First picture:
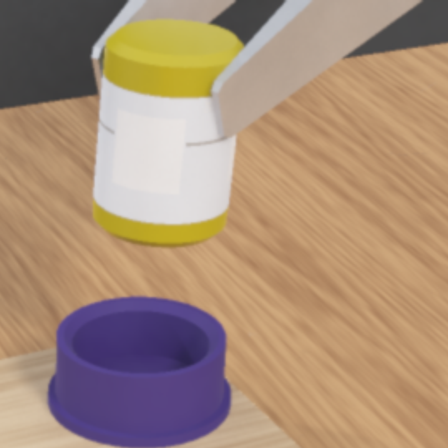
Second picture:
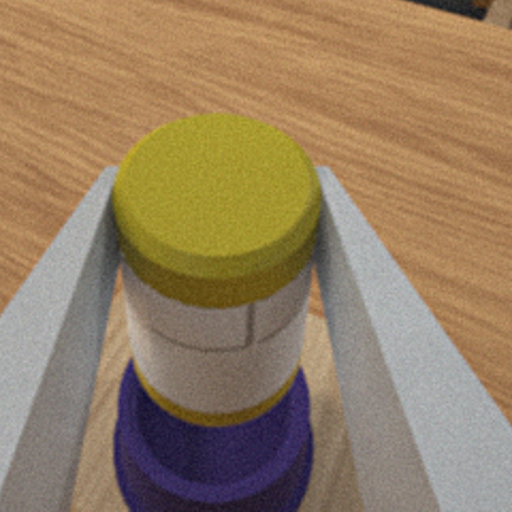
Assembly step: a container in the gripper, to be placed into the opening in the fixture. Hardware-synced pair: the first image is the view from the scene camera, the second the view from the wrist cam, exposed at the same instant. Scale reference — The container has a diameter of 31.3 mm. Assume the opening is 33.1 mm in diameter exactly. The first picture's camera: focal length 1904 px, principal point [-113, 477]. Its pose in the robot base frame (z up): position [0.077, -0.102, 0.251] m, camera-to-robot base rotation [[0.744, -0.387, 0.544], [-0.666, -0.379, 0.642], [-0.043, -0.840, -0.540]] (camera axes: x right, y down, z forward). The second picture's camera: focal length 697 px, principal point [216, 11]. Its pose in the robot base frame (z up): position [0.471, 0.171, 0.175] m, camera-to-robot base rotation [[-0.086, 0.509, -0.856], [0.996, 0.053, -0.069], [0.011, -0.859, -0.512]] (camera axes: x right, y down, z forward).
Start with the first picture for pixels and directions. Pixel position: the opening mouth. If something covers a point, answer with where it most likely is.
[140, 335]

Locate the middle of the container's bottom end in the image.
[158, 224]

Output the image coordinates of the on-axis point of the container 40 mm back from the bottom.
[174, 59]

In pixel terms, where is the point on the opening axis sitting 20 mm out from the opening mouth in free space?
[143, 260]

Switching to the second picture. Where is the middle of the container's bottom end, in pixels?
[216, 342]

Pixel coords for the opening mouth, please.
[214, 395]

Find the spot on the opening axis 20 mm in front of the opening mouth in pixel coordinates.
[214, 336]

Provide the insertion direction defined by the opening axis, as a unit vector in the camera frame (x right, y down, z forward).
[-0.01, 0.86, 0.51]

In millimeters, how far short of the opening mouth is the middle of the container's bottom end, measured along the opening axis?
27 mm

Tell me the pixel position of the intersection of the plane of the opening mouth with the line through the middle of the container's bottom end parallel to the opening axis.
[215, 423]

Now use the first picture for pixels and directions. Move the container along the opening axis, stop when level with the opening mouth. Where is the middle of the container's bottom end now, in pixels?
[154, 326]

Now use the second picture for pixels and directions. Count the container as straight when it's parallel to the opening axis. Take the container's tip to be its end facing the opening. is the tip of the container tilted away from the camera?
yes

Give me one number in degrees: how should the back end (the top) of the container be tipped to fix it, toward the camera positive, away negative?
-4.4°

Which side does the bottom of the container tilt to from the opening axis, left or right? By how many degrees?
Right, 0.5°

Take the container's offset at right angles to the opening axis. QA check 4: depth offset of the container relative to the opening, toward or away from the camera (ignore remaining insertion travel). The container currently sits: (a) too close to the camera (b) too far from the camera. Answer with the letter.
a

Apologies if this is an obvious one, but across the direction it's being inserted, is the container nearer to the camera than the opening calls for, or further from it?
nearer

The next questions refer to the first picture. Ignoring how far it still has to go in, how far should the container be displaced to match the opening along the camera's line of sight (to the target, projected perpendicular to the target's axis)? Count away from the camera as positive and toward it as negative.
-5 mm

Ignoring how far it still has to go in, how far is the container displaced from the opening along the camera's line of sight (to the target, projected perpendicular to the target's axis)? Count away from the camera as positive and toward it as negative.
+5 mm

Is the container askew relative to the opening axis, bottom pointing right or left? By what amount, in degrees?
Left, 3.0°

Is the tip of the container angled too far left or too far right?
Too far left

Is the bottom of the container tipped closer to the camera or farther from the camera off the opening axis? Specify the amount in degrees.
Closer, 3.2°
